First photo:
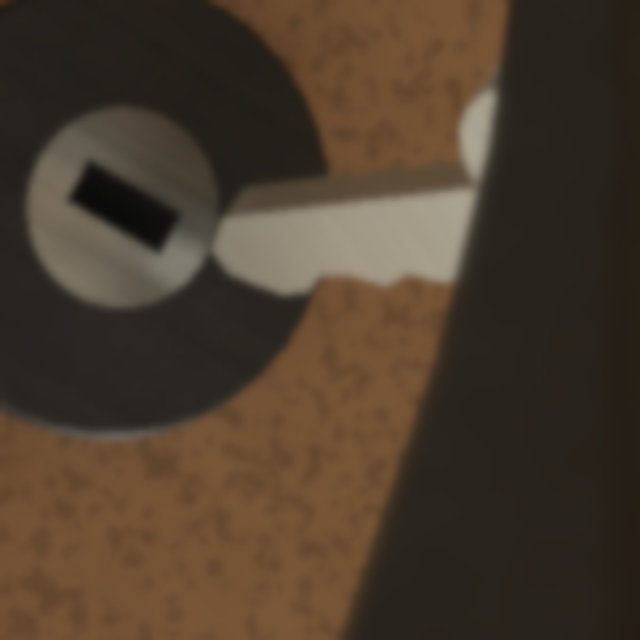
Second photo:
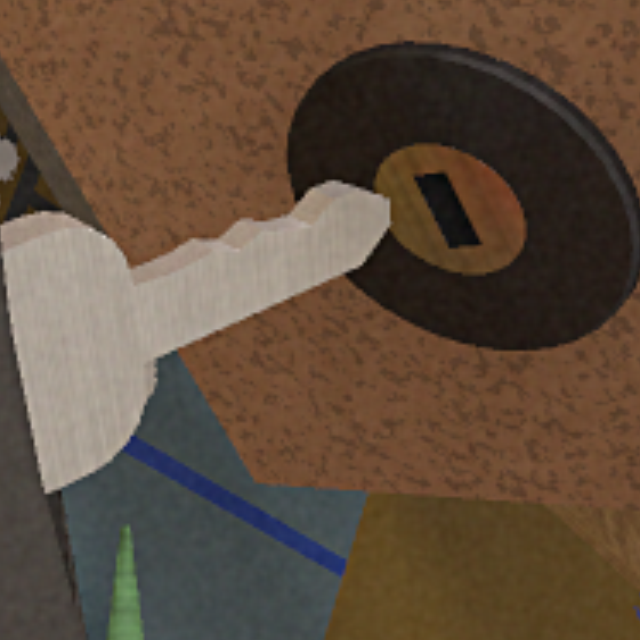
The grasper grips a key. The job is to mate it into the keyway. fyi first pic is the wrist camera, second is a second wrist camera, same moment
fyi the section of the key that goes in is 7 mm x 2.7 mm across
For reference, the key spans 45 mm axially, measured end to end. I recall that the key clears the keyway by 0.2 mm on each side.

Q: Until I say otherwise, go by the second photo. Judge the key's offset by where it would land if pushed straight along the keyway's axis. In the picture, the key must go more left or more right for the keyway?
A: More right
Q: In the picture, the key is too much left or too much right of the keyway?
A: Too much left
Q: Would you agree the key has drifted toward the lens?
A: Yes
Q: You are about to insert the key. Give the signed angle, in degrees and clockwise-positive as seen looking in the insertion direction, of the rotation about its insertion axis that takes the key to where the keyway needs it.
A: -17°
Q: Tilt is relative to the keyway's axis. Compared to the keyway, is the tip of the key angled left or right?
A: Right.
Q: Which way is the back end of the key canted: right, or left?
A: It's canted left.
